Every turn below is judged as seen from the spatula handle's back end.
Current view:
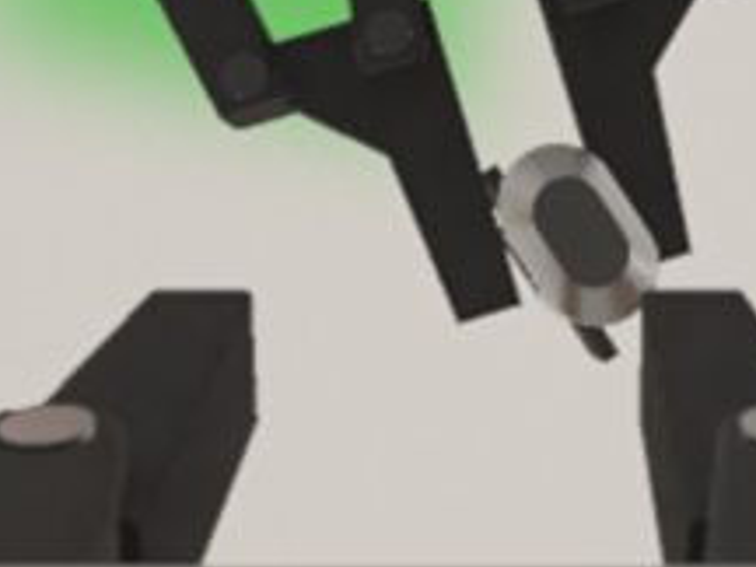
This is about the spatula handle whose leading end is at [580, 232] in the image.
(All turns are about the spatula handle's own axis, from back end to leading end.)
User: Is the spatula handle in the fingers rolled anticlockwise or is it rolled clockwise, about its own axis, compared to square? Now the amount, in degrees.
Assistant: Clockwise, 16°
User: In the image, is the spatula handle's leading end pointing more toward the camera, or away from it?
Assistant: Toward
